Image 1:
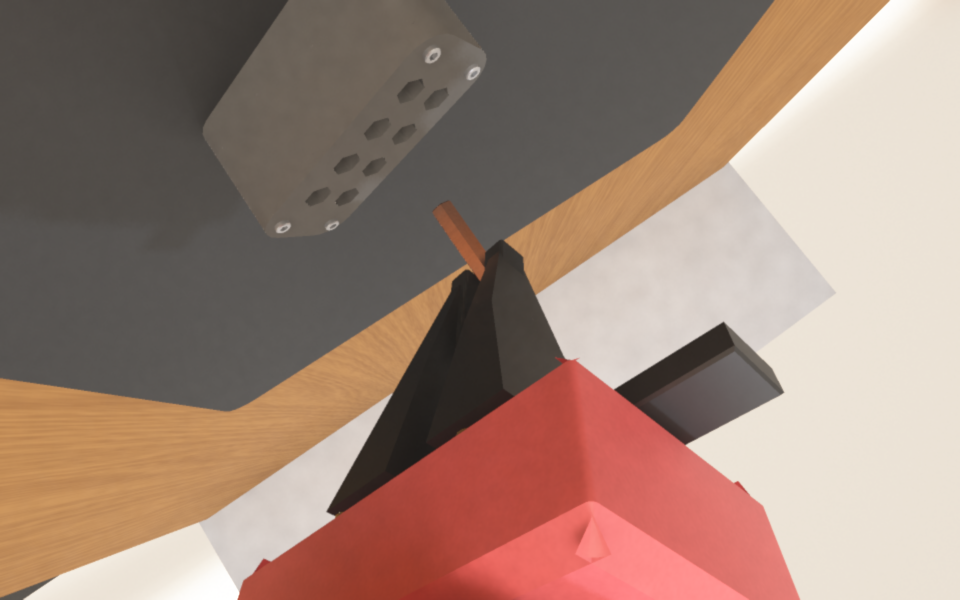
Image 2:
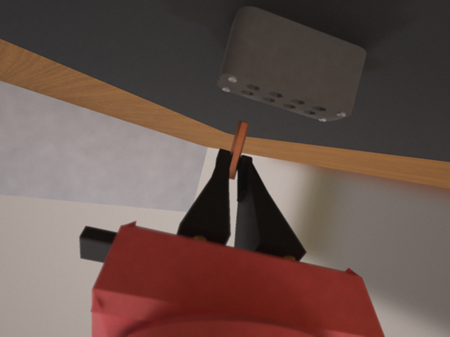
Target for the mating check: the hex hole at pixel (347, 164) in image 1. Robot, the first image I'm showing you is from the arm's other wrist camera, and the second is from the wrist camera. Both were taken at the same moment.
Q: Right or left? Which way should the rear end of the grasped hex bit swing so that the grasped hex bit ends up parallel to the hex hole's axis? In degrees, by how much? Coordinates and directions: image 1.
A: 0 deg

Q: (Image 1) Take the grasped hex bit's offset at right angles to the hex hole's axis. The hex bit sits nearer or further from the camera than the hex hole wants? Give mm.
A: Further, 38 mm.

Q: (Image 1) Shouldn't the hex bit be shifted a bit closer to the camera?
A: Yes

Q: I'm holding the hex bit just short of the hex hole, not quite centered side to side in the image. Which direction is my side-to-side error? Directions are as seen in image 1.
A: Rightward.
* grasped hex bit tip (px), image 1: (441, 207)
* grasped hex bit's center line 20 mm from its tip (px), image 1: (478, 260)
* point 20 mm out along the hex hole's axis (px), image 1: (392, 229)
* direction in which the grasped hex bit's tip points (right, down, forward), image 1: [-0.56, -0.81, 0.15]
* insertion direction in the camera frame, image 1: [-0.57, -0.81, 0.16]
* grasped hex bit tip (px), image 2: (244, 122)
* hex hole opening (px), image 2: (275, 94)
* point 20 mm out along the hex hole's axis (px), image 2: (265, 133)
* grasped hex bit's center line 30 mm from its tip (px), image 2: (231, 167)
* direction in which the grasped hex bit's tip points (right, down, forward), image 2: [0.26, -0.97, 0.00]
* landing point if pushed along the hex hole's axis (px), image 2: (247, 107)
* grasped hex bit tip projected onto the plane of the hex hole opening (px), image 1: (423, 182)

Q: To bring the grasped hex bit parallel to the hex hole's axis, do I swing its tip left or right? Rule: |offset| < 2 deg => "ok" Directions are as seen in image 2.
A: ok
